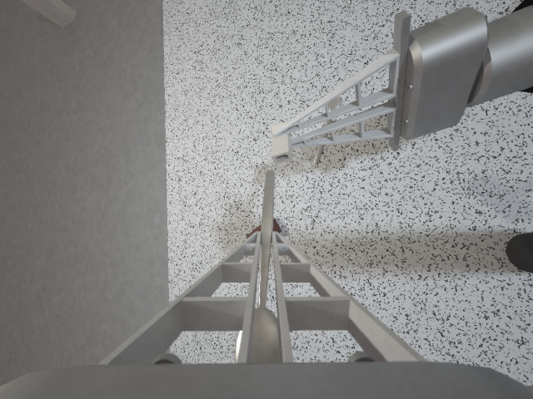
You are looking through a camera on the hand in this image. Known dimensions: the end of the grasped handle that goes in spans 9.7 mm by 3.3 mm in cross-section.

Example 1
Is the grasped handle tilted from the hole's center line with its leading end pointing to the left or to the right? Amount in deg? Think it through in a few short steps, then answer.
Leading end at (270, 170)
50 mm back along its center line: (267, 213)
If it were straight, that would be at (269, 214)
The difference has a component of 1.6 px to the left
At about 1.21 px/mm, that's 1.6 / 1.21 = 1.3 mm
Its rear end leans asin(1.3 / 50) = 1° that way, so its leading end points to the right
=> right, 1°
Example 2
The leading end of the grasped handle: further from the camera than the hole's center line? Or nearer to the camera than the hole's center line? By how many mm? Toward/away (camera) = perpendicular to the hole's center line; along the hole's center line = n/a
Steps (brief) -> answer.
Leading end at (270, 170), hole at (282, 158)
Gap along the axis ≈ 14.6 mm
Pushed straight in, it lands at (270, 160)
Its miss has a component of 1.8 px further from the camera
Scale that way ≈ 0.74 px/mm
Offset = 1.8 / 0.74 = 2.4 mm
=> further, 2.4 mm
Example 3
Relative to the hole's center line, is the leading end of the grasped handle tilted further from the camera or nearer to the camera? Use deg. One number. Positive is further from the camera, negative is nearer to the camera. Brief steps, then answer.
If it were straight, the grasped handle would be seen about 46° from end-on
It's seen about 45° from end-on
Its rear end leans 46 - 45 = 1° nearer to the camera, so its leading end points further from the camera
=> 1
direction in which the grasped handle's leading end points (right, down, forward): [0.04, -0.79, 0.61]
